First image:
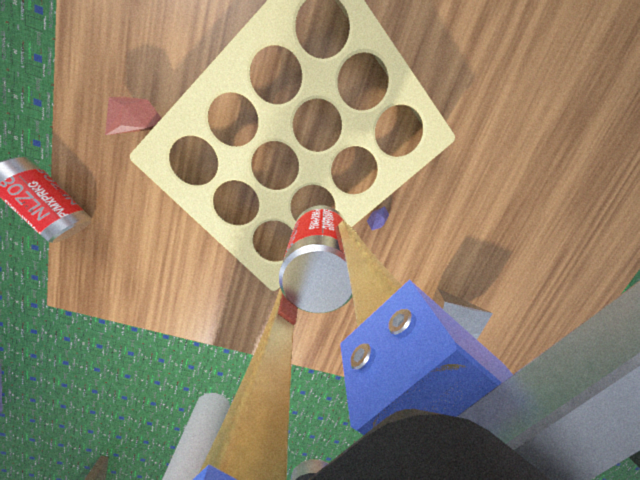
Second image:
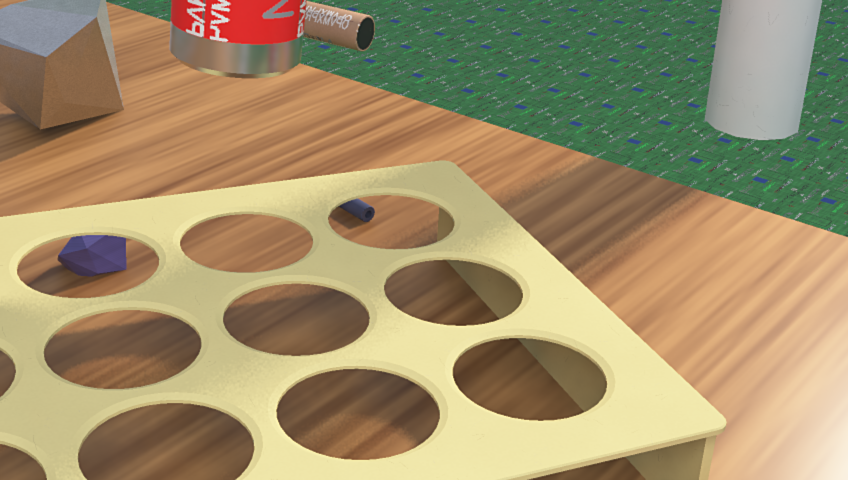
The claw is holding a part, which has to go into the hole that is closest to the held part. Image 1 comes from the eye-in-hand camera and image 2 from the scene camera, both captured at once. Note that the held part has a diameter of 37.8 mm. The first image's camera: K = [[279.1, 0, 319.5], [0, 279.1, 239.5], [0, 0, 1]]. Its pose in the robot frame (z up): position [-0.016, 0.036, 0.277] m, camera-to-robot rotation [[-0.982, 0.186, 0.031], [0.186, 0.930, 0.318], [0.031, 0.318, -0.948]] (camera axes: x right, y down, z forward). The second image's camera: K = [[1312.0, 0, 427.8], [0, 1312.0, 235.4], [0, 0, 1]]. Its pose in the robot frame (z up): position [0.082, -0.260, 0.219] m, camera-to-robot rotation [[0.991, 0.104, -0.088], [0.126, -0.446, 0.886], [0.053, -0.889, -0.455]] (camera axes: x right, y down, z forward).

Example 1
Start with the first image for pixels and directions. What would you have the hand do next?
Swing the part's back end 3° to the right and 4° toward the top of the picture, pivoting on its leading end. Shift the part 5.4 mm to the left and 4.8 mm toward the top of the picture. Then slide it straight in.

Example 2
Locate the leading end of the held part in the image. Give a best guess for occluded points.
(321, 230)

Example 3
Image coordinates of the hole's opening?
(313, 207)

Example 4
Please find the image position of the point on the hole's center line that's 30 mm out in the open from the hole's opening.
(313, 215)

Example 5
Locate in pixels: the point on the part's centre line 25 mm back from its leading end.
(320, 244)

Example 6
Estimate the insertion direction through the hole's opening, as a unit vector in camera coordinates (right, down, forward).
[-0.03, -0.32, 0.95]

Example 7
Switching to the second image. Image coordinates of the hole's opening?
(246, 238)

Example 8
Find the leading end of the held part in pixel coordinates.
(235, 59)

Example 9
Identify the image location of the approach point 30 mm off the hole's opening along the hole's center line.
(245, 147)

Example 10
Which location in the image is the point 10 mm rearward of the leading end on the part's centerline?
(237, 26)

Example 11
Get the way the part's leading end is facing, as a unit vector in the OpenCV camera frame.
[-0.13, 0.90, 0.41]

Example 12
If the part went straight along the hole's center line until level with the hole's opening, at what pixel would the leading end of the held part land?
(237, 228)

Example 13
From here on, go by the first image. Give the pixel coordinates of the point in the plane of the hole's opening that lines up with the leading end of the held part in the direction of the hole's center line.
(319, 213)

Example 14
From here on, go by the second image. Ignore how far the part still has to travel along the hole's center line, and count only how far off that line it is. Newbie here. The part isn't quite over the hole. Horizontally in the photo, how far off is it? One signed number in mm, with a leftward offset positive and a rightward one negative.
+2.8 mm

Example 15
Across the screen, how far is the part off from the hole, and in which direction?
2.8 mm to the left
